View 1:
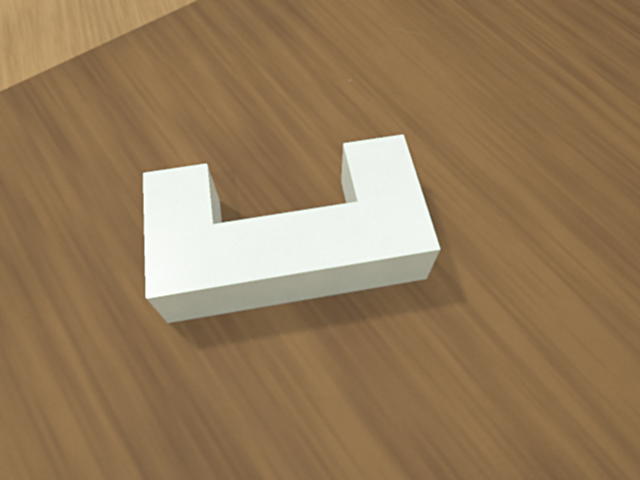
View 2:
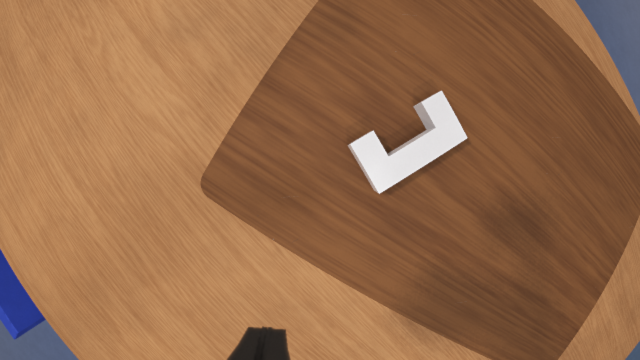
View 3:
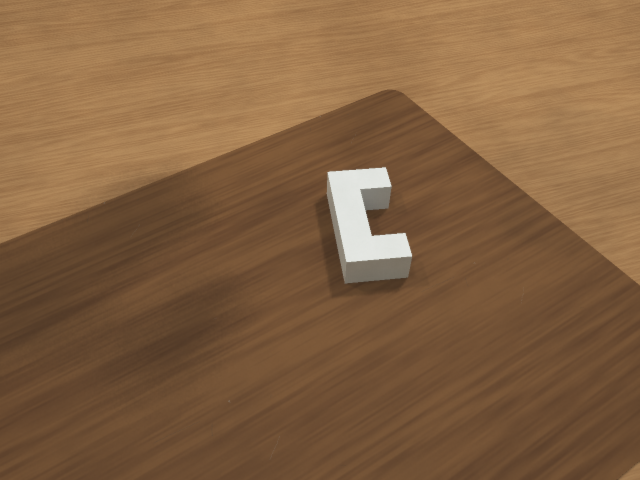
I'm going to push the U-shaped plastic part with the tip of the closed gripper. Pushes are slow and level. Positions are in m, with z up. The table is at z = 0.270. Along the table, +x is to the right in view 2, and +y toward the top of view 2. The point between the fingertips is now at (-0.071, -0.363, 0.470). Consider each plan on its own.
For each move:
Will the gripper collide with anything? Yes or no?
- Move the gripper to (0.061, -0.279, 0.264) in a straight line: Yes
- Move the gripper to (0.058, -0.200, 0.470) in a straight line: No
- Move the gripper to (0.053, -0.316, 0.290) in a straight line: No
